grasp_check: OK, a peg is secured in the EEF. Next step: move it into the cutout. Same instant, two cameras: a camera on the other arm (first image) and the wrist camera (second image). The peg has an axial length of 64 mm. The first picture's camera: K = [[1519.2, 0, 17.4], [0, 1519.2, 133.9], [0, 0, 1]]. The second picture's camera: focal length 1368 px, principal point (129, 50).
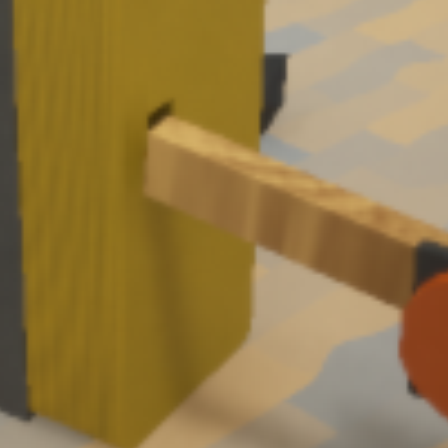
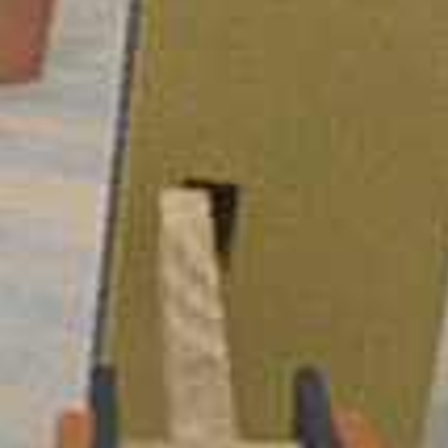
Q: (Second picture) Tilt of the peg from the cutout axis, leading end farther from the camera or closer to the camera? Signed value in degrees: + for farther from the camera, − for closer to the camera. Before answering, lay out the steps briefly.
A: If it were straight, the peg would be seen about 23° from end-on
It's seen about 30° from end-on
Its rear end leans 30 - 23 = 7° farther from the camera, so its leading end points closer to the camera
Final answer: -7

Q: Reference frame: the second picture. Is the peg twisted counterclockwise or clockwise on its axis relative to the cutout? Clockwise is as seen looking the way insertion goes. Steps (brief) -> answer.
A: Across its leading end, its midline runs from (160, 229) to (205, 230)
Matched to the cutout, that would run from (160, 227) to (205, 232)
So it's rolled about 5° counterclockwise
Final answer: counterclockwise

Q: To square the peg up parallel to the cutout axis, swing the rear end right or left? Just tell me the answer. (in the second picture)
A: right

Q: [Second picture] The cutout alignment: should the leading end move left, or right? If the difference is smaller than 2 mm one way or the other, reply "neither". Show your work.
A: Leading end at (182, 230), cutout at (206, 229)
Gap along the axis ≈ 0.8 mm
Pushed straight in, it lands at (182, 227)
Its miss has a component of 23.2 px left
Scale that way ≈ 8.88 px/mm
Offset = 23.2 / 8.88 = 2.6 mm
Final answer: right
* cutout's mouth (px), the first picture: (160, 144)
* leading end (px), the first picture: (154, 154)
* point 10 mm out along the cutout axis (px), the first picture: (224, 164)
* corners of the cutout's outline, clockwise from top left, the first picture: (147, 115), (173, 97), (172, 172), (147, 191)
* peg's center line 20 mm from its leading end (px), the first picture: (285, 211)
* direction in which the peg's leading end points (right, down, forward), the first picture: [-0.80, -0.36, 0.48]
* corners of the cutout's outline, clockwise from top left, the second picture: (183, 178), (241, 183), (228, 279), (171, 274)
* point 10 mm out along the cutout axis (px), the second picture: (212, 266)
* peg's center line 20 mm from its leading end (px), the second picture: (190, 333)
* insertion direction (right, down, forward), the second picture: [-0.01, -0.26, 0.96]
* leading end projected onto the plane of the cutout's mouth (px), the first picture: (149, 152)

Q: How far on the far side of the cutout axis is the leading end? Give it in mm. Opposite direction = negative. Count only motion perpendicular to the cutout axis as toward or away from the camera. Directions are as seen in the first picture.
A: -2.3

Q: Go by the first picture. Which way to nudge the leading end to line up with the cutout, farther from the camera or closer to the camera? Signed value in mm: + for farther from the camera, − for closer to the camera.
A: +2.3
